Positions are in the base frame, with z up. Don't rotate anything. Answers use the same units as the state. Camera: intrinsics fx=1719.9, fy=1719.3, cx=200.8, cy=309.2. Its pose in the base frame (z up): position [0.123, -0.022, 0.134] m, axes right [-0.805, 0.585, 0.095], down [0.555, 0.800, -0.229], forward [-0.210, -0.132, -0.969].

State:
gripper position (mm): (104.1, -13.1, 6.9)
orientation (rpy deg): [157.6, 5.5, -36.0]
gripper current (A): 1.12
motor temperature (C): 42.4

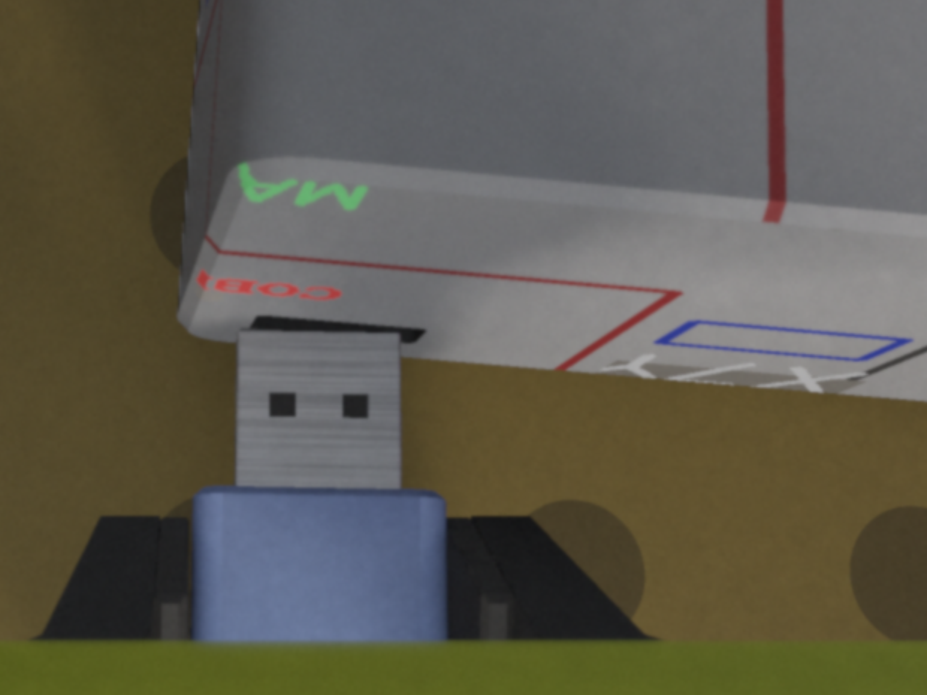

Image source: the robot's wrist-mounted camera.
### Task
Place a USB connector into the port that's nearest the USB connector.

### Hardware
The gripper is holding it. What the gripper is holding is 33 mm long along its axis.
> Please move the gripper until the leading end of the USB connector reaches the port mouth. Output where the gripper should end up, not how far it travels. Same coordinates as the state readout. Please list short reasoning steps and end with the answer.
Now at (104.1, -13.1, 6.9)
Move by (-1.4, 0.6, 0.5)
x: 104.1 - 1.4 = 102.7
y: -13.1 + 0.6 = -12.5
z: 6.9 + 0.5 = 7.4
So: (102.7, -12.5, 7.4)

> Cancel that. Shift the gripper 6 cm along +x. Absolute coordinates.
(164.1, -13.1, 6.9)
